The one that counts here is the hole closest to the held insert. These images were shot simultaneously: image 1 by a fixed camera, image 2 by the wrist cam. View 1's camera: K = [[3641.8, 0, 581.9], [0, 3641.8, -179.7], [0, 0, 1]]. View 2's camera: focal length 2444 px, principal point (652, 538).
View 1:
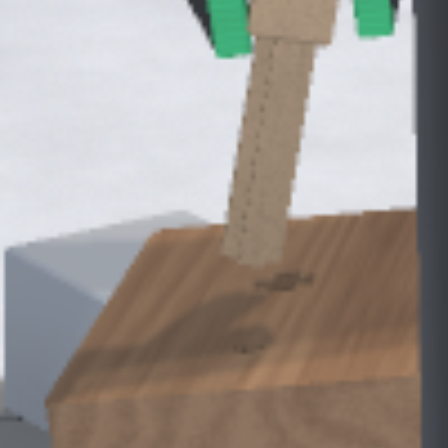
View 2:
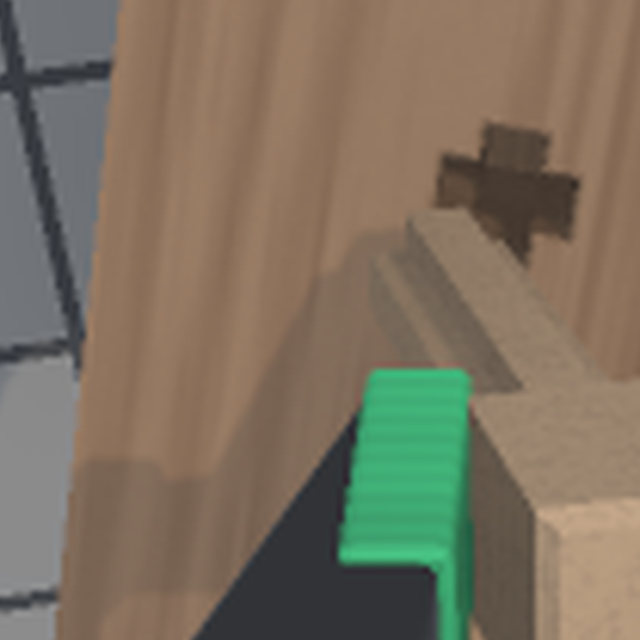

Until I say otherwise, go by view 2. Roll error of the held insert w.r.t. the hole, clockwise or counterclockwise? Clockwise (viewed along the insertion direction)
counterclockwise
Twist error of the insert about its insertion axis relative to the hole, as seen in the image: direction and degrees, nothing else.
counterclockwise 11°
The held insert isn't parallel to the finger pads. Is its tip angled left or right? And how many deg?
17° left
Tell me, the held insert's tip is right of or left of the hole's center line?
left
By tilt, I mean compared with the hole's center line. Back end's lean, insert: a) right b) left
a
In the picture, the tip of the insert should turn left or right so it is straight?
right
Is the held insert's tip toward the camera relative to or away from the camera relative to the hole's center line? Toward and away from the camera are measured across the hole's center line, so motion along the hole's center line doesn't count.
away
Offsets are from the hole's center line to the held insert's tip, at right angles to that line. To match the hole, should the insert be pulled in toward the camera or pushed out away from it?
Pulled in
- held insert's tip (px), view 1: (250, 255)
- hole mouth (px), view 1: (283, 280)
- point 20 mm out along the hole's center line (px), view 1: (266, 161)
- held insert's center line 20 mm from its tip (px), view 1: (270, 136)
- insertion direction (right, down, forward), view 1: [0.12, 0.97, 0.20]
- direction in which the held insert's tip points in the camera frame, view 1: [-0.18, 0.96, 0.21]
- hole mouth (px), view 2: (504, 198)
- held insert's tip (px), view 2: (437, 275)
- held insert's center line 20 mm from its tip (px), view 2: (505, 377)
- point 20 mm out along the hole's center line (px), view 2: (487, 282)
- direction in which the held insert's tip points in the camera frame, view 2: [-0.29, -0.41, 0.86]
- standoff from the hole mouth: 6 mm
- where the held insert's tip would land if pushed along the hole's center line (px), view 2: (444, 249)
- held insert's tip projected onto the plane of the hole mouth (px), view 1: (255, 291)
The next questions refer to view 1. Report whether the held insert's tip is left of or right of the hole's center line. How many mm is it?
5 mm left
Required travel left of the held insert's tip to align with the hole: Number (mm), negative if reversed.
-5
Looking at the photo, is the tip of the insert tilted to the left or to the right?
To the left.
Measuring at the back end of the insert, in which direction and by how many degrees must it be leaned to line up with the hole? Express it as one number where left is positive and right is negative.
+17°
